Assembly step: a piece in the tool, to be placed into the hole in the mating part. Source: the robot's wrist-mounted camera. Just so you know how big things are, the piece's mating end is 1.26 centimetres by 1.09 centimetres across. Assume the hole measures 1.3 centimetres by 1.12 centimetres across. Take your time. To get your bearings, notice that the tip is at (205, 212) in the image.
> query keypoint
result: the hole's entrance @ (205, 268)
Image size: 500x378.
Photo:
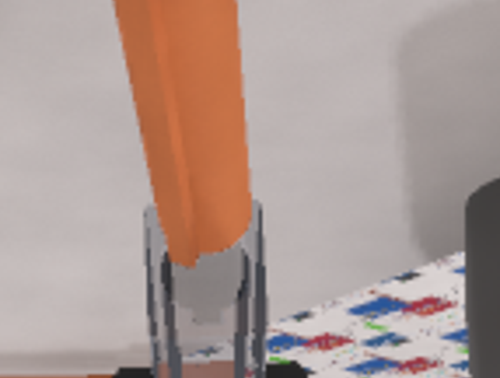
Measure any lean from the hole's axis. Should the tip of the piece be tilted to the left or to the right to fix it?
The tip should be tilted to the left.
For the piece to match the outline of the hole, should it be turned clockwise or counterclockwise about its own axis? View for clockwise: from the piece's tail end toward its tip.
Counterclockwise
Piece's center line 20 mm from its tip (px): (193, 132)
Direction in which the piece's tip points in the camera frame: [0.11, 0.29, 0.95]
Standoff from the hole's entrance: 15 mm
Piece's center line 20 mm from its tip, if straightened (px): (203, 128)
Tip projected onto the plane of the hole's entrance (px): (206, 267)
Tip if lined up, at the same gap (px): (204, 213)
